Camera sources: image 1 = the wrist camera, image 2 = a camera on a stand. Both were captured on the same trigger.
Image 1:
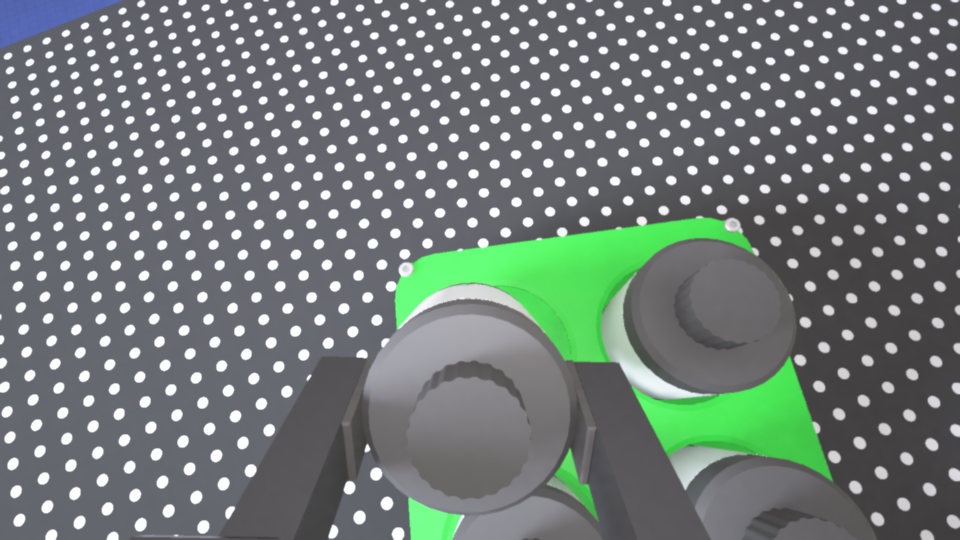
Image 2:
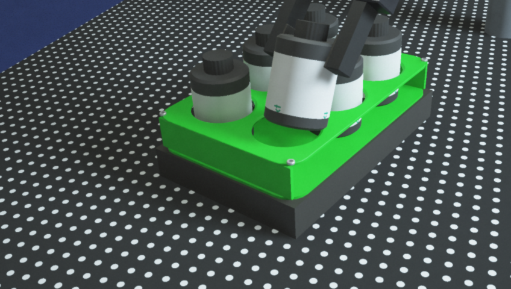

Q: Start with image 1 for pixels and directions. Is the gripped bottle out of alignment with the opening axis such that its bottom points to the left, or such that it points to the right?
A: left
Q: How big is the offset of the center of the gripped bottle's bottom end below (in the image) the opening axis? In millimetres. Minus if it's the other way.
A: -0.6
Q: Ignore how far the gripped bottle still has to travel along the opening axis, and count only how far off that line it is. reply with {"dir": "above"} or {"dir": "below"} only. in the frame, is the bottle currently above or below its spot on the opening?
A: {"dir": "above"}
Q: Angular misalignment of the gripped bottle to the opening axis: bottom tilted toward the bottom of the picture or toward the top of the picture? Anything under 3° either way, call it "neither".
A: up
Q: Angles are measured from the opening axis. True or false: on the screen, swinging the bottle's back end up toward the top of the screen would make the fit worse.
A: False
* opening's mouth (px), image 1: (499, 353)
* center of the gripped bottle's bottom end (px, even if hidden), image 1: (470, 348)
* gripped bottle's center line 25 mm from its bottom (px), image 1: (470, 367)
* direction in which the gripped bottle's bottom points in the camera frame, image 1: [0.00, -0.05, 1.00]
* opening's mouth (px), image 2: (286, 127)
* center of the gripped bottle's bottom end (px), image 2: (294, 122)
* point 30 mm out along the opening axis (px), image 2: (284, 92)
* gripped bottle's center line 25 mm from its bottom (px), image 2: (300, 89)
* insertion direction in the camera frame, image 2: [0.06, 0.85, 0.52]
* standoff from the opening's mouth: 8.2 mm
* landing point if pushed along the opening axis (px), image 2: (295, 132)
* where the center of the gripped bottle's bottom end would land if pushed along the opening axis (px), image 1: (472, 351)
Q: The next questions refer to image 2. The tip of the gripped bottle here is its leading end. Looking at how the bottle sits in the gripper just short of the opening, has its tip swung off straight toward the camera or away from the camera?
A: Its tip has swung 18.0° toward the camera.
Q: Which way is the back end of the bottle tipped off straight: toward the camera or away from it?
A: The back end is tipped away from the camera.
